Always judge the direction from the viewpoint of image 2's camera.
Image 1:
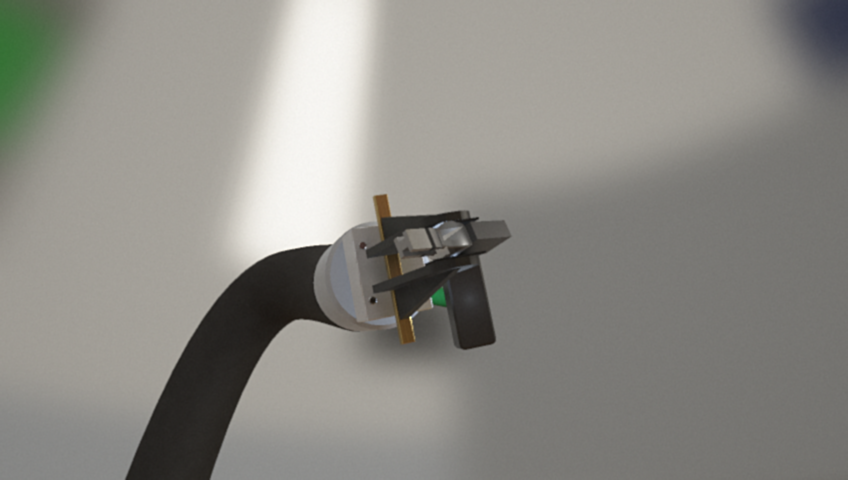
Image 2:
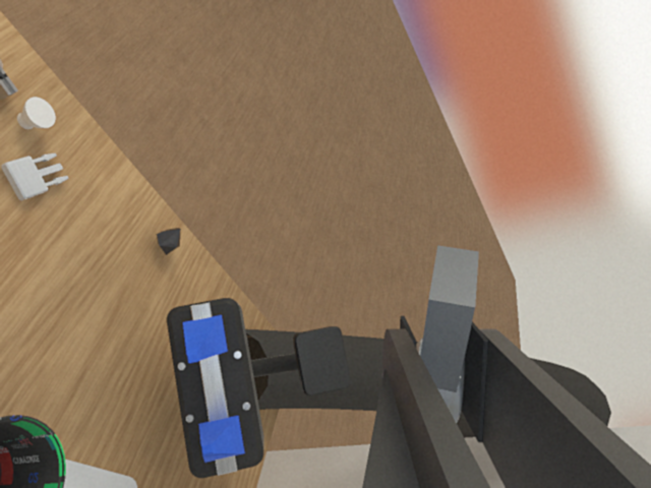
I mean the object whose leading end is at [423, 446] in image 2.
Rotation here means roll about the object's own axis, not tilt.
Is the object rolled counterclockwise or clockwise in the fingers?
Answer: clockwise
